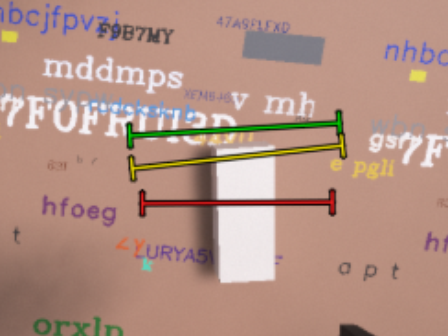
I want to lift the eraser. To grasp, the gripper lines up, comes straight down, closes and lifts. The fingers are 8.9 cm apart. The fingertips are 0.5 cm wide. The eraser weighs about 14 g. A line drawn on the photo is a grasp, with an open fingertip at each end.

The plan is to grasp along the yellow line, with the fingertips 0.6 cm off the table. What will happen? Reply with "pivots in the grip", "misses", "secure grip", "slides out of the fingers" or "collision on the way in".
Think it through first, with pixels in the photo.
Open fingertips: (132, 168) and (342, 145)
Way in: clear.
The fingers overlap it by 0.7 cm from their tips.
Width at the pads: 2.2 cm
Once gripped, the pads press on it head-on.
Weight: about 14 g
Center of mass: (242, 211), 2.4 cm horizontally from the middle of where it's gripped
The pads can hold that.
Answer: secure grip
